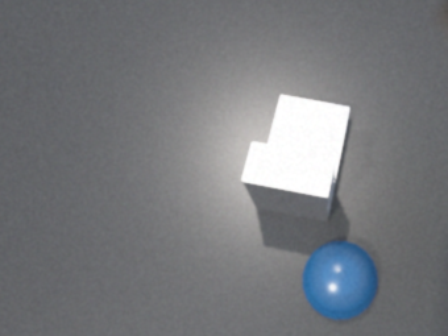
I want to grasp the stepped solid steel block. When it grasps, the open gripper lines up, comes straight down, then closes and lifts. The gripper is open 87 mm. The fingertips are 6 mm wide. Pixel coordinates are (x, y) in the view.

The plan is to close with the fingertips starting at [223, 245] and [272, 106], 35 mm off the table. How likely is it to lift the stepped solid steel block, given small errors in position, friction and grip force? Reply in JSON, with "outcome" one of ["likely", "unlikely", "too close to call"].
{"outcome": "too close to call"}
